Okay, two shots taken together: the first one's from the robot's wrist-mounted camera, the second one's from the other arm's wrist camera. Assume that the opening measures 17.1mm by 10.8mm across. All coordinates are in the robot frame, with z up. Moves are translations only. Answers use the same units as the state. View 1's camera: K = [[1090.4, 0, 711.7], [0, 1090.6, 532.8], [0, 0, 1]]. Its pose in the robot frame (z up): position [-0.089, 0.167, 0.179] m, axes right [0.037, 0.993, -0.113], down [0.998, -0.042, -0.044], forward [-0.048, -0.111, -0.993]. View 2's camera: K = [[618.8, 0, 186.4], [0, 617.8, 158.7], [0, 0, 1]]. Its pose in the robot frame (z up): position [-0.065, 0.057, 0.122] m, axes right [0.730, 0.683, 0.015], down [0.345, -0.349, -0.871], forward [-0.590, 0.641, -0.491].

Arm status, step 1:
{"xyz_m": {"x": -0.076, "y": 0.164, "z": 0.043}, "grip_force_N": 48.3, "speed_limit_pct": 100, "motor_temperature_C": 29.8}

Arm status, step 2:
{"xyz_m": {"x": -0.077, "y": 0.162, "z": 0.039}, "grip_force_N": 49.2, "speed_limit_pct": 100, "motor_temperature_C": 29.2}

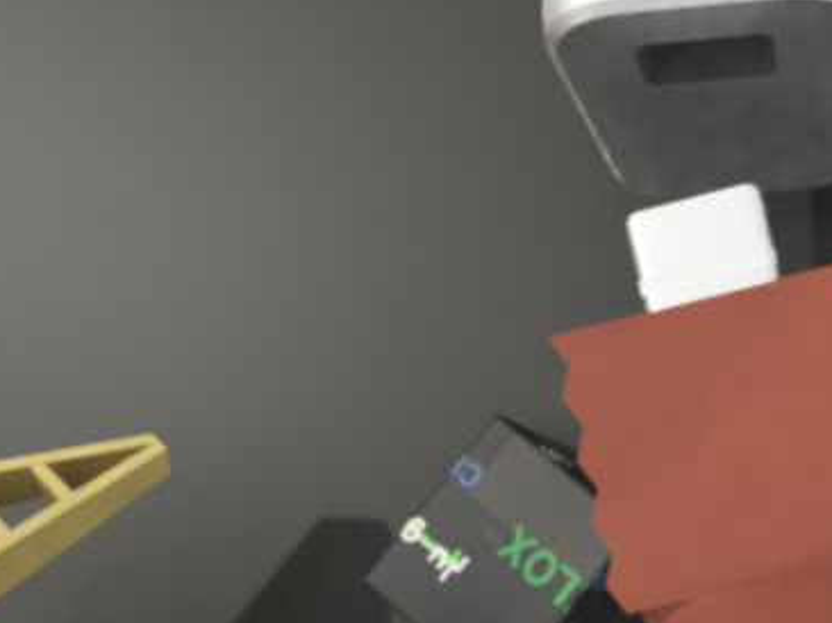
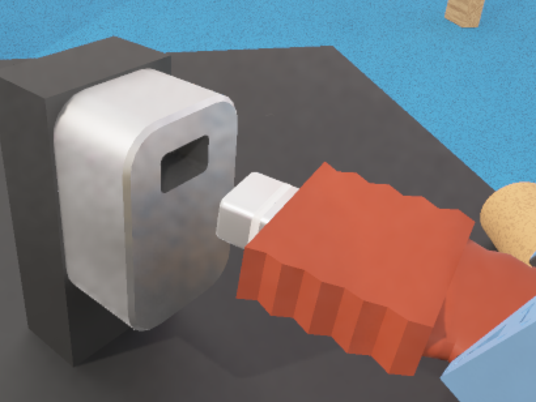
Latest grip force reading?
49.2 N
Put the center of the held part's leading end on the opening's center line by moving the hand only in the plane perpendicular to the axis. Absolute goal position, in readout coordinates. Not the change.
{"x": -0.077, "y": 0.165, "z": 0.041}
